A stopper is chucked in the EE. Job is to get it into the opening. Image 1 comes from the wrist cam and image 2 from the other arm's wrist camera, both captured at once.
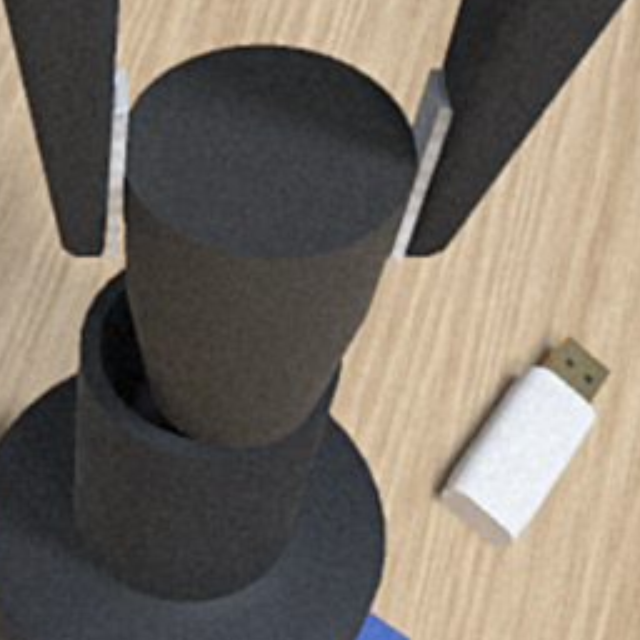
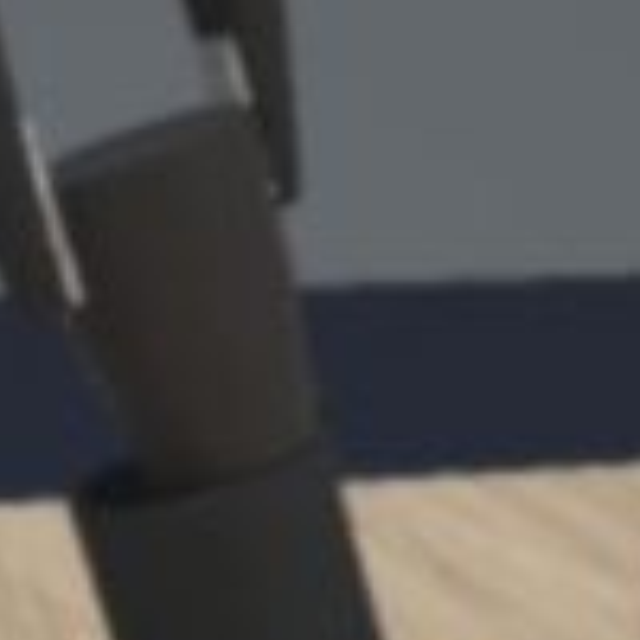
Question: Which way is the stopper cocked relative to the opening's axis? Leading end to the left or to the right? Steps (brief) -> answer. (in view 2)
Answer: Leading end at [233, 453]
30 mm back along its center line: [147, 199]
If it were straight, that would be at [157, 196]
The difference has a component of 10.5 px to the left
At about 9.29 px/mm, that's 10.5 / 9.29 = 1.1 mm
Its tail end leans asin(1.1 / 30) = 2° that way, so its leading end points to the right
Final answer: right

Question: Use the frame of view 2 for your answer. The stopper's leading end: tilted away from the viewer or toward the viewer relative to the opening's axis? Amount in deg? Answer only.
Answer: 0°

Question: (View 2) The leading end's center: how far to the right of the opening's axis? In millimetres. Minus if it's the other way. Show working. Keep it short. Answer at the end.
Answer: Leading end at [233, 453], opening at [194, 463]
Gap along the axis ≈ 0.5 mm
Pushed straight in, it lands at [234, 457]
Its miss has a component of 41.0 px to the right
Scale that way ≈ 8.87 px/mm
Offset = 41.0 / 8.87 = 4.6 mm
Final answer: 4.6

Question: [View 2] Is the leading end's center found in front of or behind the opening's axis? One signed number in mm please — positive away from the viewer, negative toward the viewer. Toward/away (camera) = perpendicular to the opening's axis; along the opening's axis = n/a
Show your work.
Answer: View 2: leading end at [233, 453], opening at [194, 463]
View 1: leading end at [234, 378], opening at [210, 347]
Let g be the gap along the axis, d the offset away from view 2's camera, and s the offset to the right in view 2
s ≈ 4.6 mm
In view 2 it looks -0.2 mm out along the axis: 0.96 g + 0.27 d = -0.2
In view 1 it looks -3.0 mm out along the axis: 0.6 g + 0.74 d - 0.31 s = -3.0
Solving: g = 0.5 mm, d = -2.5 mm
Final answer: -2.5

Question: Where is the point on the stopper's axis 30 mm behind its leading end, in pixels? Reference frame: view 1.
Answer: [261, 192]

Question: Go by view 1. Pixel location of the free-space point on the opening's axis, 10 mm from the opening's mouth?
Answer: [219, 293]

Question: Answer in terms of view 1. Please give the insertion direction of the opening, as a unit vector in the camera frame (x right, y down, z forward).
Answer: [0.00, 0.48, 0.88]

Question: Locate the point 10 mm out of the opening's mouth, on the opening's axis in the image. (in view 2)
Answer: [169, 381]

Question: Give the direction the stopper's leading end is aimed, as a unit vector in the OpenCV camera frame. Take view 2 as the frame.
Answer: [0.33, 0.89, 0.32]

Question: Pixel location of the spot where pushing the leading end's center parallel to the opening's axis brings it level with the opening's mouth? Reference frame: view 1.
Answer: [233, 380]

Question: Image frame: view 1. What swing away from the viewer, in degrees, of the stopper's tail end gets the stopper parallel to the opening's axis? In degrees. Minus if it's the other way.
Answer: -1
